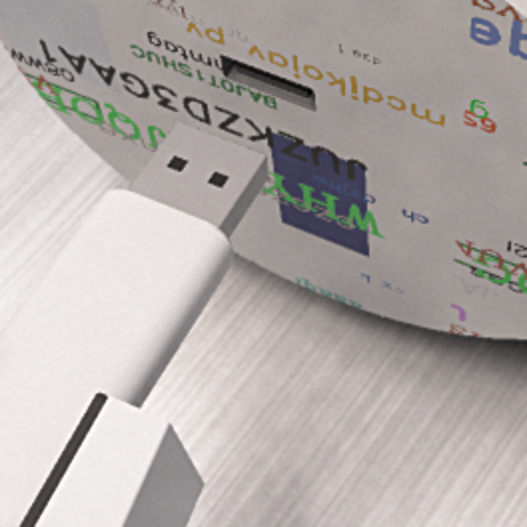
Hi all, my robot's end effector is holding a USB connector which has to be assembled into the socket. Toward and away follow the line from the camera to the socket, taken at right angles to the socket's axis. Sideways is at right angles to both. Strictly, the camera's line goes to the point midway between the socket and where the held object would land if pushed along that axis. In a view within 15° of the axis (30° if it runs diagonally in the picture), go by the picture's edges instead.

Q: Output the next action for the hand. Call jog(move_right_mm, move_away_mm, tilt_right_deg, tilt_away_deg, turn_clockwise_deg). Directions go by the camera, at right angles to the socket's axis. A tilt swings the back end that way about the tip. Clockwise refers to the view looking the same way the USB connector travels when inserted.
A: jog(0.5, -4.5, 3, 7, 1)
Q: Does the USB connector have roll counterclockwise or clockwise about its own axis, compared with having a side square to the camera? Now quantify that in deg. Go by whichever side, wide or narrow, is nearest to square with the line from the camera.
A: Counterclockwise, 24°
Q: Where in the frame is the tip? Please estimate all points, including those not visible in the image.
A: (223, 148)
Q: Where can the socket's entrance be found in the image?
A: (268, 83)
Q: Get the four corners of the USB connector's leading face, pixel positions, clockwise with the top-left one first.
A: (177, 119), (268, 154), (269, 177), (180, 143)
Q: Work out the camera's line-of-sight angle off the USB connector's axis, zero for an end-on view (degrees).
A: 58°
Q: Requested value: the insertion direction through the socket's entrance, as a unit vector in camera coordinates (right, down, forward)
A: [0.39, -0.74, 0.54]
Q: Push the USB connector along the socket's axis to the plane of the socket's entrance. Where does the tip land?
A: (255, 96)
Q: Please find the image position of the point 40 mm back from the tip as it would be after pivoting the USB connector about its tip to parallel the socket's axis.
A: (35, 456)
